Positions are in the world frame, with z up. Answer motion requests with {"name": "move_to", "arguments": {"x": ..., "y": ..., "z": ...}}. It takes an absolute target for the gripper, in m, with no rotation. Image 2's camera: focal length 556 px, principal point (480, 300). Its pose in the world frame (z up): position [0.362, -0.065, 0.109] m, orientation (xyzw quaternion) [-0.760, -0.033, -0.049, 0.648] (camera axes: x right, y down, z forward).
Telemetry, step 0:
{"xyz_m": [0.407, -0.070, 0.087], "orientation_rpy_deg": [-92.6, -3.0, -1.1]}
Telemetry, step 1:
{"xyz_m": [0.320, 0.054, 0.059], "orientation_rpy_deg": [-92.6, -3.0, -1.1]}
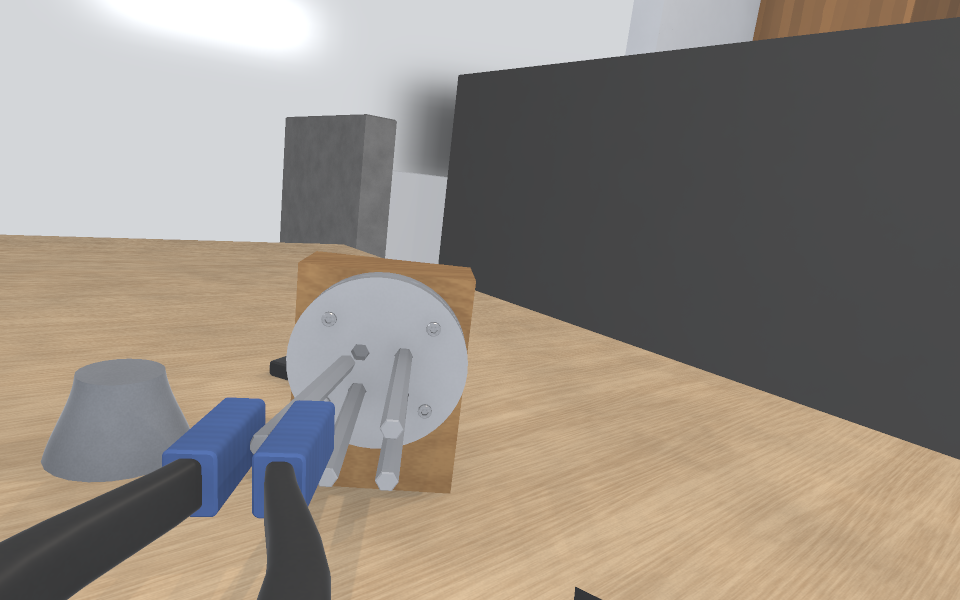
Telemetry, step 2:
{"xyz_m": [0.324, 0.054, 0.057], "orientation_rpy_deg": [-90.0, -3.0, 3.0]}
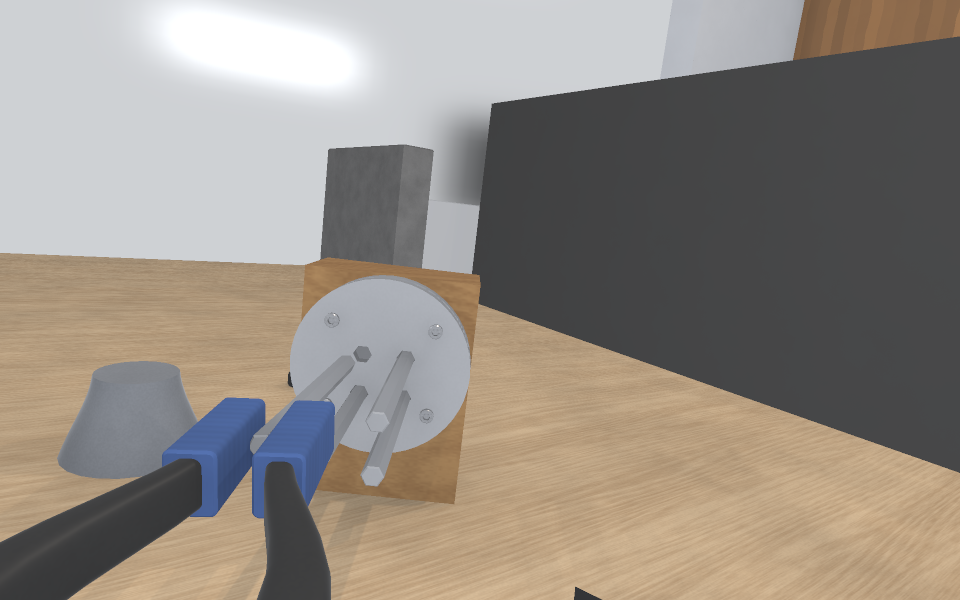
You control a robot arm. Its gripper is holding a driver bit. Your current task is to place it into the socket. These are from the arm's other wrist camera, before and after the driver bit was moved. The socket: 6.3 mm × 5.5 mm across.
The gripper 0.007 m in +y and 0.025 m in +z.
{"name": "move_to", "arguments": {"x": 0.324, "y": 0.061, "z": 0.082}}
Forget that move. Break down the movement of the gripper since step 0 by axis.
[-0.083, 0.124, -0.030]
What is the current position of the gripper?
[0.324, 0.054, 0.057]
